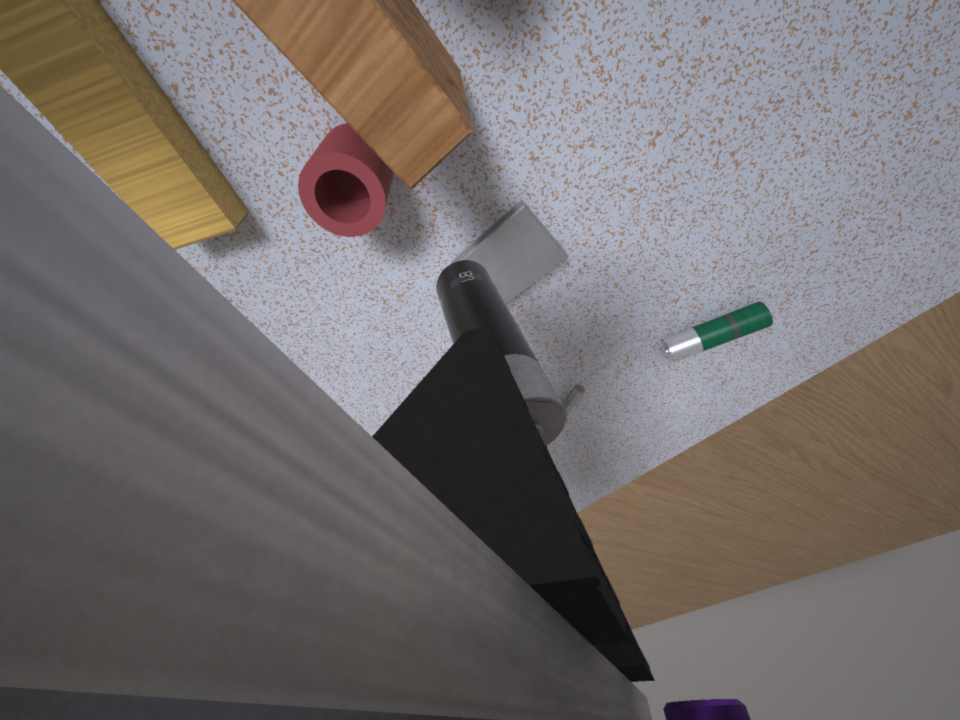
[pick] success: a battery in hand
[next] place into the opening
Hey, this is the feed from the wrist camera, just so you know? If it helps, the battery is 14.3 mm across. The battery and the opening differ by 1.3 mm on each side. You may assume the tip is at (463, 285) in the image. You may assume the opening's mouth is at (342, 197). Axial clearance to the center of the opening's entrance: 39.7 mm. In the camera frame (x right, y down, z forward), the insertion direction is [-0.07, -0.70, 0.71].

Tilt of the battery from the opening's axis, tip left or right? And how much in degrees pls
left, 8°
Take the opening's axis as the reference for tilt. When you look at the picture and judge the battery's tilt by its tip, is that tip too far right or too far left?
The tip is too far left.
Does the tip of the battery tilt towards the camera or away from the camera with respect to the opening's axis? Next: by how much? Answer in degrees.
away, 8°
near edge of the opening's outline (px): (344, 170)
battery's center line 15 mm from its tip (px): (476, 316)
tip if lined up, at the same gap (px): (313, 264)
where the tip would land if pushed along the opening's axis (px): (458, 217)
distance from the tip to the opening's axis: 36.7 mm
